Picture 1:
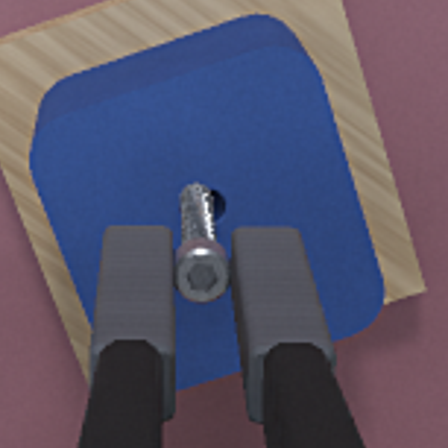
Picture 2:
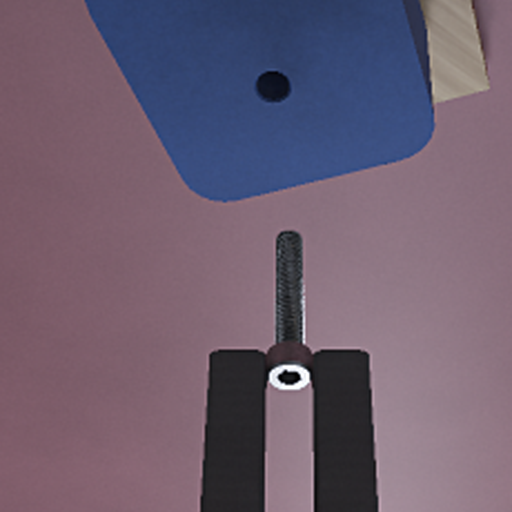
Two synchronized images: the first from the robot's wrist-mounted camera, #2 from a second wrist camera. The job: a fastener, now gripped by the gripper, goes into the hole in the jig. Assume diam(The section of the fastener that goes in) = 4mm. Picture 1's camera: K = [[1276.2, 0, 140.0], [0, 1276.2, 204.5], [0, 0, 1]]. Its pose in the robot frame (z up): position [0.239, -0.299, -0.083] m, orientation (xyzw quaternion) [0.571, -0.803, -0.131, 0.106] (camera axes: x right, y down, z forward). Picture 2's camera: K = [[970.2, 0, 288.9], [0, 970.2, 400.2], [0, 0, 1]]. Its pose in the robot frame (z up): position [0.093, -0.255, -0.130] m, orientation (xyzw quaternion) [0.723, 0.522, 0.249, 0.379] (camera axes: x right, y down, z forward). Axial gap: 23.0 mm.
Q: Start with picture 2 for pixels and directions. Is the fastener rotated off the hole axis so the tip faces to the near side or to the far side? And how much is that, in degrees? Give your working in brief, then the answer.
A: Tip at (289, 238)
20 mm back along its center line: (289, 343)
If it were straight, that would be at (284, 343)
The difference has a component of 0.2 px to the near side
At about 4.72 px/mm, that's 0.2 / 4.72 = 0.0 mm
Its rear end leans asin(0.0 / 20) = 0° that way
Answer: 0°

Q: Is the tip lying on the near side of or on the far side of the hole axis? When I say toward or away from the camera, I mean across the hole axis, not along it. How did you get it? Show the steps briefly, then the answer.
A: Picture 2: tip at (289, 238), hole at (272, 86)
Picture 1: tip at (195, 197), hole at (207, 207)
Let g be the gap along the axis, d the offset away from picture 2's camera, and s the offset to the right in picture 2
s ≈ 3.9 mm
In picture 2 it looks 21.0 mm out along the axis: 0.59 g + 0.81 d - 0.02 s = 21.0
In picture 1 it looks -1.5 mm out along the axis: 0.34 g - 0.9 d - 0.25 s = -1.5
Solving: g = 23.0 mm, d = 9.3 mm
Answer: Far side

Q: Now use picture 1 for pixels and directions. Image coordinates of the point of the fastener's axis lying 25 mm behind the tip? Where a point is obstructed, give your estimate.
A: (201, 275)

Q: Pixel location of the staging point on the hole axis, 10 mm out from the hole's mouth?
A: (213, 232)

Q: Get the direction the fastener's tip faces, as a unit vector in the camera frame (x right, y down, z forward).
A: [0.01, -0.33, 0.94]

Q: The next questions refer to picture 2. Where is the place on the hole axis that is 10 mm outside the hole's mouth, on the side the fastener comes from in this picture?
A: (269, 128)

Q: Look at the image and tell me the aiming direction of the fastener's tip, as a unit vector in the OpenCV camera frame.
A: [0.00, -0.81, 0.59]

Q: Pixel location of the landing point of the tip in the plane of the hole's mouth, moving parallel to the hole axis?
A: (294, 137)

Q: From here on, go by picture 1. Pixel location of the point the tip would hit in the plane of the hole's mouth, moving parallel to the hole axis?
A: (185, 144)
